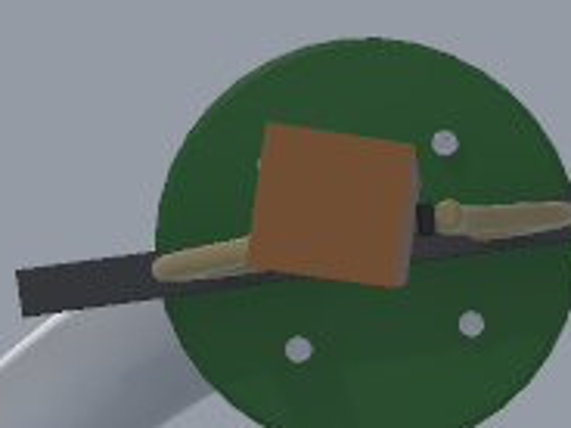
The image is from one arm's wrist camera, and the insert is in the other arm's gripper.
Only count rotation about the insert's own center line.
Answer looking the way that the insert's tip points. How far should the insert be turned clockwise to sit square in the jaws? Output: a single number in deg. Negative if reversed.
16.3

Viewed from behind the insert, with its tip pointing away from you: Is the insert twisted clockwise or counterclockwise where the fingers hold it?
Counterclockwise

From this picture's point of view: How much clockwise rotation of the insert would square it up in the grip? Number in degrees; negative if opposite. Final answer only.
-16.3
